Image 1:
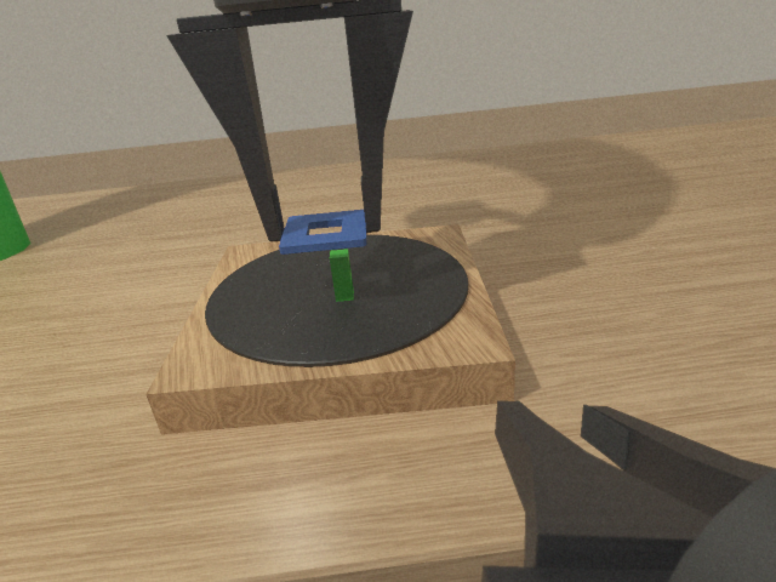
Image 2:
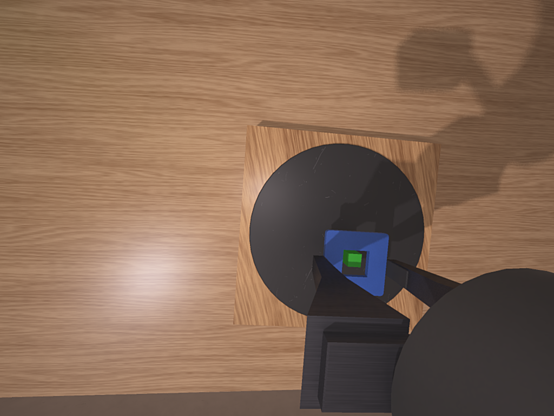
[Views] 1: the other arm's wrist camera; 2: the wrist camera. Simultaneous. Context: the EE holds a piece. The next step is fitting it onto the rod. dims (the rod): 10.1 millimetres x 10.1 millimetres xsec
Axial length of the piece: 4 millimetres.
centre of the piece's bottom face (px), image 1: (325, 234)
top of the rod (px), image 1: (338, 253)
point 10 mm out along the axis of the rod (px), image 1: (336, 236)
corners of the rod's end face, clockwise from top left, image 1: (330, 250), (348, 249), (347, 256), (329, 258)
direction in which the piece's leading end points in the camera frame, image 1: [0.09, 0.88, 0.48]
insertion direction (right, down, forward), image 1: [0.09, 0.88, 0.48]
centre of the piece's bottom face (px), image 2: (353, 261)
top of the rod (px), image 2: (354, 260)
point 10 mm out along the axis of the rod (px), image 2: (359, 264)
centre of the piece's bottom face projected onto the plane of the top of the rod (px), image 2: (347, 257)
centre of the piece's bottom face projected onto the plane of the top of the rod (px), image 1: (328, 253)
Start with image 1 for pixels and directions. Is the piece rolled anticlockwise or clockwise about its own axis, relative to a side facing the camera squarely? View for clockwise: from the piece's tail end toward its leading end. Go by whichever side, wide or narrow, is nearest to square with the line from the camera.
clockwise
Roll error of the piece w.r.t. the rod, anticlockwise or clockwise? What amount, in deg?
0°
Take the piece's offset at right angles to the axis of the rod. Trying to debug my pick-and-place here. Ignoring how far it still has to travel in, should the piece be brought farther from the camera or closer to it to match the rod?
Closer
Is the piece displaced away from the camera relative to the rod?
Yes
